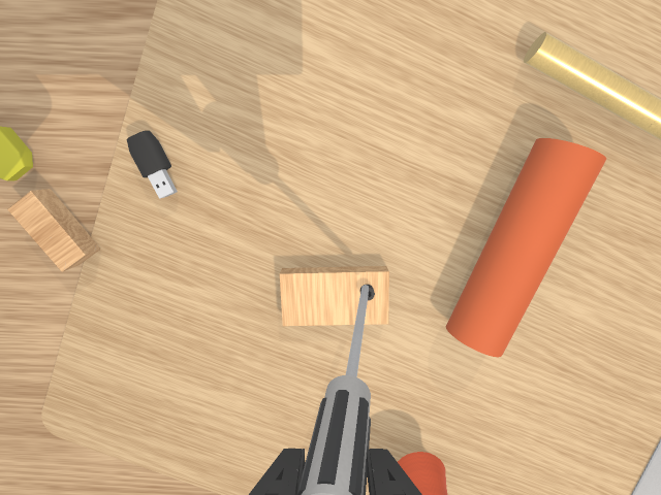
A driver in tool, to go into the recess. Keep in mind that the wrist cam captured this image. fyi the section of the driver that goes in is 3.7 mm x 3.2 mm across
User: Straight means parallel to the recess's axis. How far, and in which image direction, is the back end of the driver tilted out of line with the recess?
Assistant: 9° to the left
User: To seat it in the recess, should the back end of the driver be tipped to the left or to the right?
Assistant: right
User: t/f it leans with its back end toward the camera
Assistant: false
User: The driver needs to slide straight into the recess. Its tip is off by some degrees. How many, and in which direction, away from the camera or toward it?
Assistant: 3 degrees, toward the camera.
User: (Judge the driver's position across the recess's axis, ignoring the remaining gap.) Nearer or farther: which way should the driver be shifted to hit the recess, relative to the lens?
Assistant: Farther
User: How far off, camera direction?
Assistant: 4.8 mm too close to the camera.
